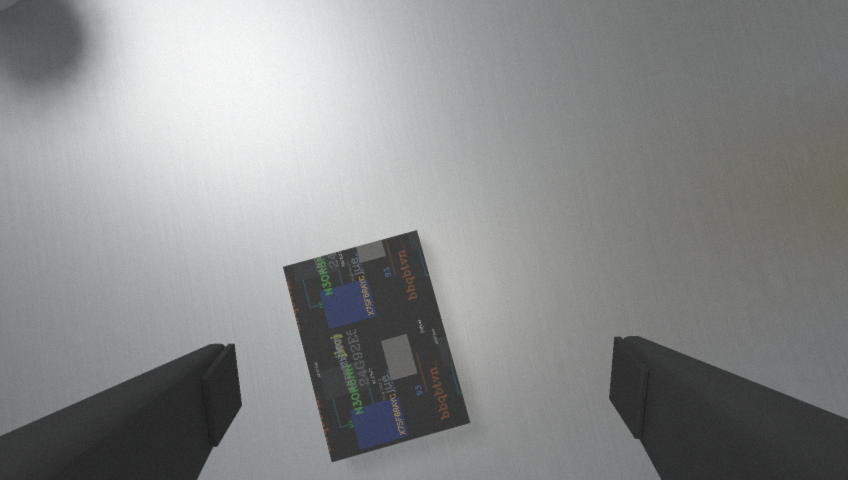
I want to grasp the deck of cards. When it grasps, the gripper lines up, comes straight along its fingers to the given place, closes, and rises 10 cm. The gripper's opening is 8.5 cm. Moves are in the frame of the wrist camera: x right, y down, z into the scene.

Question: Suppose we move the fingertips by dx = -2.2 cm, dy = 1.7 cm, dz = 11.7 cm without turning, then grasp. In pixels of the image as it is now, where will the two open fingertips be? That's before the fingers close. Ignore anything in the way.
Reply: [285, 344] and [470, 341]

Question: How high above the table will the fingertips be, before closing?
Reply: 0.9 cm

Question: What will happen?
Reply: It's held firmly, and lifts cleanly.

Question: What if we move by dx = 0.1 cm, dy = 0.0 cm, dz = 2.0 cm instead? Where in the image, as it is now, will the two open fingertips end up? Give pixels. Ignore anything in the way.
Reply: [269, 355] and [587, 349]

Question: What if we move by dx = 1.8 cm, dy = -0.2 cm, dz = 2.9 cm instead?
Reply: [338, 341] and [634, 335]

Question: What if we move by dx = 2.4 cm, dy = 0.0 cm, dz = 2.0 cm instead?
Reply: [356, 355] and [673, 349]

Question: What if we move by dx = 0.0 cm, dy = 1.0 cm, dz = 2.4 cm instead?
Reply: [271, 385] and [578, 380]

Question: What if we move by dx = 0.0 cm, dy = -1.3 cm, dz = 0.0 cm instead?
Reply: [239, 319] and [610, 312]

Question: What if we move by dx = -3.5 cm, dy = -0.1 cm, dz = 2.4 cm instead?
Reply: [143, 349] and [450, 343]

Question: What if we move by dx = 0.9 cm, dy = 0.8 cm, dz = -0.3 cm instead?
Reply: [273, 415] and [656, 407]
